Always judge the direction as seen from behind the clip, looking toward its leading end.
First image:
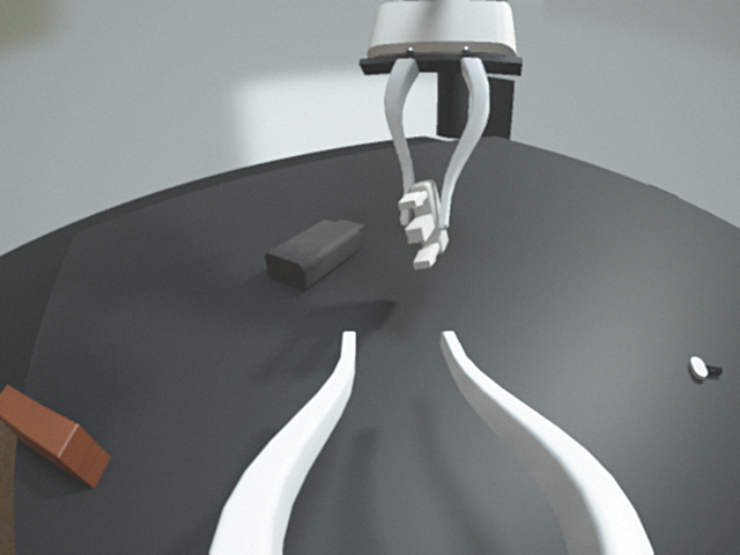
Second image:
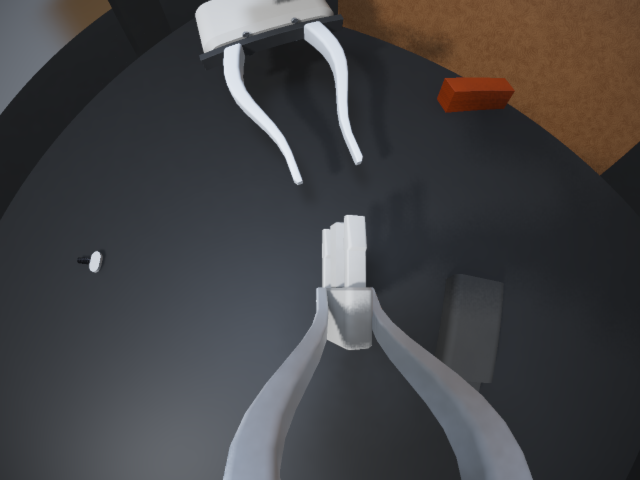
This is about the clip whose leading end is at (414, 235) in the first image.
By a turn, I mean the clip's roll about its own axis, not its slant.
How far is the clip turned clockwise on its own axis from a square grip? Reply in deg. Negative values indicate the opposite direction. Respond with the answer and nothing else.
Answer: 15.4
